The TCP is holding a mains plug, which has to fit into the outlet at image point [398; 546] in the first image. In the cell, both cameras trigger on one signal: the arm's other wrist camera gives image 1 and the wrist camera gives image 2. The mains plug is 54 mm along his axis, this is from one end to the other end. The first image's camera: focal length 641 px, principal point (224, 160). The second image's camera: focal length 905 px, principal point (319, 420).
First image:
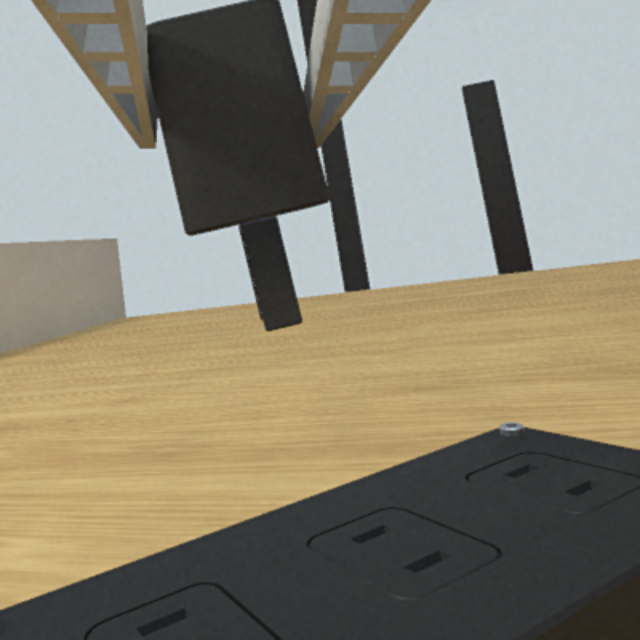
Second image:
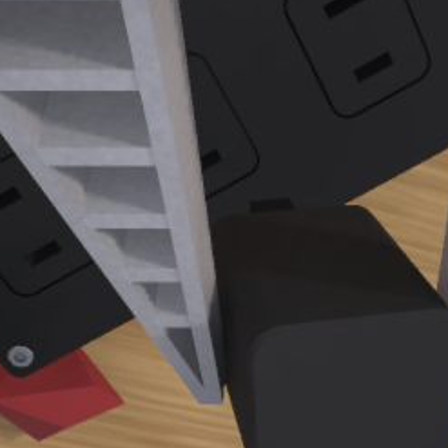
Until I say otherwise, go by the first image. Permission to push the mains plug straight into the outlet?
Not yet. Swing the mains plug's rear end 5° to the right and 3° away from the viewer, pivoting on its tip. Roll it 27° anticlockwise, as seen from its rear end. Shift the mains plug 13.4 mm to the right and 5.3 mm toward the viewer. Then slide it straight in.
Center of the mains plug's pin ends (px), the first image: (280, 322)
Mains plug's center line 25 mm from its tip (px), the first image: (247, 183)
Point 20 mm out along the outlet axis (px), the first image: (376, 414)
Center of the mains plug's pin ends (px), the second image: (270, 240)
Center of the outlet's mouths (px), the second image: (185, 135)
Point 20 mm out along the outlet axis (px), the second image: (187, 170)
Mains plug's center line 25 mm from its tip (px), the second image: (303, 304)
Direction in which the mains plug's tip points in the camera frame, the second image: [-0.23, -0.53, 0.82]
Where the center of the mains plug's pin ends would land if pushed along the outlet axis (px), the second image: (253, 167)
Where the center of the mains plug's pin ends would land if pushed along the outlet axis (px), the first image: (312, 539)

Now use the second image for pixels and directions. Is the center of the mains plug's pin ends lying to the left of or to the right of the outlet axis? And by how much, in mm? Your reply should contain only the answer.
12.0 mm right

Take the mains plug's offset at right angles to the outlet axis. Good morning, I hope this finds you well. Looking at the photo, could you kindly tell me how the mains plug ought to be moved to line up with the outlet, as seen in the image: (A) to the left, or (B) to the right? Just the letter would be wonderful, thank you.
A
